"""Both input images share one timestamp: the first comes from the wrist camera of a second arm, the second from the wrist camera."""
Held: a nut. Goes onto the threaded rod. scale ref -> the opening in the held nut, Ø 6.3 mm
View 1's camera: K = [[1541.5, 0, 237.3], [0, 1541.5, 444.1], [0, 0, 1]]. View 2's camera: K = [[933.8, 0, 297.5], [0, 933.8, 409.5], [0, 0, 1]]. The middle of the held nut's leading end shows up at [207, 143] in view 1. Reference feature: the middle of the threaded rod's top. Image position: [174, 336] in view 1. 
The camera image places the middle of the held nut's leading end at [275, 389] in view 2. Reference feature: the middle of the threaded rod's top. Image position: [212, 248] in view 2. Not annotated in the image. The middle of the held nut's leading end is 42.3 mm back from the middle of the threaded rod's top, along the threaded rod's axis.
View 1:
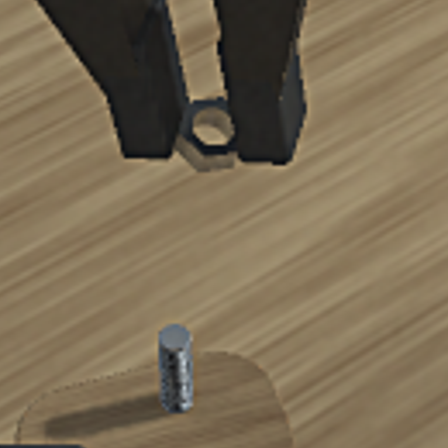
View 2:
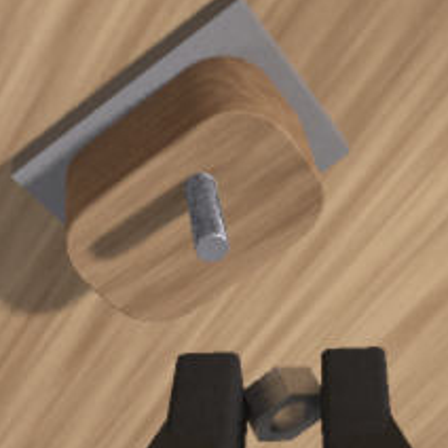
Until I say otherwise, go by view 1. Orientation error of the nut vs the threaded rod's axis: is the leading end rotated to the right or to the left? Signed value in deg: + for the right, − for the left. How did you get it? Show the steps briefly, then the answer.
Leading end at [207, 143]
10 mm back along its center line: [219, 109]
If it were straight, that would be at [207, 95]
The difference has a component of 12.3 px to the right
At about 6.78 px/mm, that's 12.3 / 6.78 = 1.8 mm
Its tail end leans asin(1.8 / 10) = 10° that way, so its leading end points to the left
=> -10
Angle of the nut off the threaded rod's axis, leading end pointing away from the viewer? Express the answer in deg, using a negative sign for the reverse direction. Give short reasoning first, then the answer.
Leading end at [207, 143]
10 mm back along its center line: [219, 109]
If it were straight, that would be at [207, 95]
The difference has a component of 11.9 px toward the viewer
At about 4.87 px/mm, that's 11.9 / 4.87 = 2.4 mm
Its tail end leans asin(2.4 / 10) = 14° that way, so its leading end points away from the viewer
=> 14
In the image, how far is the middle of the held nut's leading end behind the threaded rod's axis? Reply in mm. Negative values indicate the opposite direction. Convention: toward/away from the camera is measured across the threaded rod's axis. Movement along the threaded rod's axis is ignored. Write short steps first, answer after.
View 1: leading end at [207, 143], threaded rod at [174, 336]
View 2: leading end at [275, 389], threaded rod at [212, 248]
Let g be the gap along the axis, d the offset away from view 1's camera, and s the offset to the right in view 1
s ≈ 6.0 mm
In view 1 it looks 29.3 mm out along the axis: 0.6 g + 0.8 d - 0.01 s = 29.3
In view 2 it looks 19.6 mm out along the axis: 0.58 g - 0.8 d - 0.18 s = 19.6
Solving: g = 42.4 mm, d = 4.9 mm
=> 4.9
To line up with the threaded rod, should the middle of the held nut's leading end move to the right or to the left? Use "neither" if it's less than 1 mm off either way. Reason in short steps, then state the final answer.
Leading end at [207, 143], threaded rod at [174, 336]
Gap along the axis ≈ 42.3 mm
Pushed straight on, it lands at [208, 314]
Its miss has a component of 34.3 px to the right
Scale that way ≈ 5.71 px/mm
Offset = 34.3 / 5.71 = 6.0 mm
=> Left
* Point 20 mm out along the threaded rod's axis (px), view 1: [171, 262]
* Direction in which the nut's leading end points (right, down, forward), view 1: [-0.20, 0.32, 0.93]
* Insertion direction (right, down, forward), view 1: [-0.01, 0.55, 0.84]
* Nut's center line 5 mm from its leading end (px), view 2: [291, 417]
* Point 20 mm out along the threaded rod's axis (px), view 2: [226, 323]
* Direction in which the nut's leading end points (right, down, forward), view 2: [-0.41, -0.76, 0.51]
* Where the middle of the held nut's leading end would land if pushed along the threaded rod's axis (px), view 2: [235, 214]
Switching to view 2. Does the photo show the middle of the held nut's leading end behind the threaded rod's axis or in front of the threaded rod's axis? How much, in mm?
5.9 mm in front
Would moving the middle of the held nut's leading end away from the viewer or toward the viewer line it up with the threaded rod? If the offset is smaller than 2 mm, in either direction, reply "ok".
Away
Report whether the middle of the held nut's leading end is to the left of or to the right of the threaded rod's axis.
Right
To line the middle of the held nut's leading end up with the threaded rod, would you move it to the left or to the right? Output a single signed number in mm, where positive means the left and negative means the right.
5.0
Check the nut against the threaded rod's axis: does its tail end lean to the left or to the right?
Right
